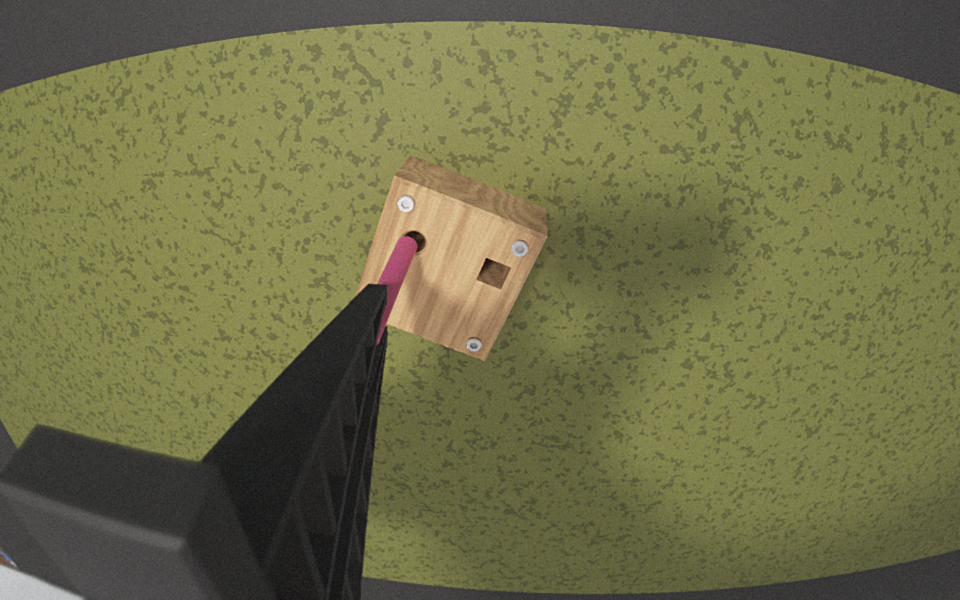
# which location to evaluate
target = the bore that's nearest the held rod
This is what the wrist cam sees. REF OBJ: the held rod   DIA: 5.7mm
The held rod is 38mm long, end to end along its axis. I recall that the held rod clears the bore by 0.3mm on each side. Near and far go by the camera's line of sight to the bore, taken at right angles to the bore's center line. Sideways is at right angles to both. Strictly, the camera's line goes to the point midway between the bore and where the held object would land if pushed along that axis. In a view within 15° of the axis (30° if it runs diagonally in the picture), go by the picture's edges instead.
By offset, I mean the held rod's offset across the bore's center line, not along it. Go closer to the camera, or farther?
Closer.
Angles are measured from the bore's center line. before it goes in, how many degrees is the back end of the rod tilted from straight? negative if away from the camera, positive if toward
-8°
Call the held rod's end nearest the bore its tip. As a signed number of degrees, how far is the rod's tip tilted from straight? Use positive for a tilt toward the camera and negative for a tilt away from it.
+8°
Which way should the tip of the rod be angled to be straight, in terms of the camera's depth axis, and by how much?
Away from the camera, 8°
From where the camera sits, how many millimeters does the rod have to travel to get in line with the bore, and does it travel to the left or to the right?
1.3 mm, to the right
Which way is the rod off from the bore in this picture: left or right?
left
